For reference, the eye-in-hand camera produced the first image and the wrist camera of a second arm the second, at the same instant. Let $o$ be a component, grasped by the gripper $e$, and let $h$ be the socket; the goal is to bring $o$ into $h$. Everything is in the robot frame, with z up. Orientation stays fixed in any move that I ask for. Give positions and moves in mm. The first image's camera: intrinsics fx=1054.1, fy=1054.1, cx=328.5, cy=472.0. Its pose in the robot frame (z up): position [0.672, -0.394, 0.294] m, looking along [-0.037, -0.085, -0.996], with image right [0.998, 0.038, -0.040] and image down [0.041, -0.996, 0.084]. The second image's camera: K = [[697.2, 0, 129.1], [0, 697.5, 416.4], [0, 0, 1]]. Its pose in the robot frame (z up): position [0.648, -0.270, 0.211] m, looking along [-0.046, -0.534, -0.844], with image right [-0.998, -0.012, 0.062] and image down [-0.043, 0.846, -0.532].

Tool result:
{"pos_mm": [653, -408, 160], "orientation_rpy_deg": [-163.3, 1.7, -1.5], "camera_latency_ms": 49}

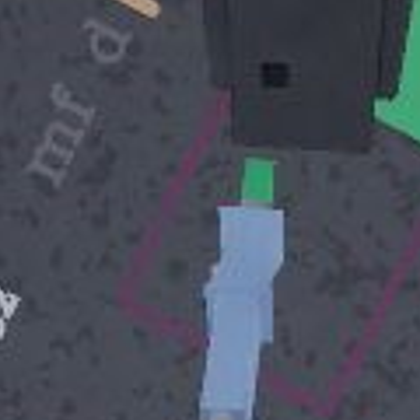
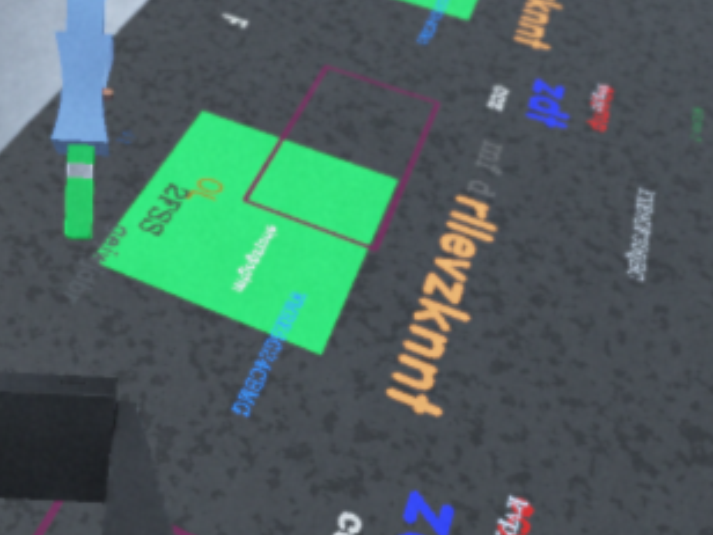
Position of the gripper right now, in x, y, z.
[653, -408, 160]
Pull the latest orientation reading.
[-163.3, 1.7, -1.5]
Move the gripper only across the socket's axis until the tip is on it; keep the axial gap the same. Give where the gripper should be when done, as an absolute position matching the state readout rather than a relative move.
[653, -408, 160]
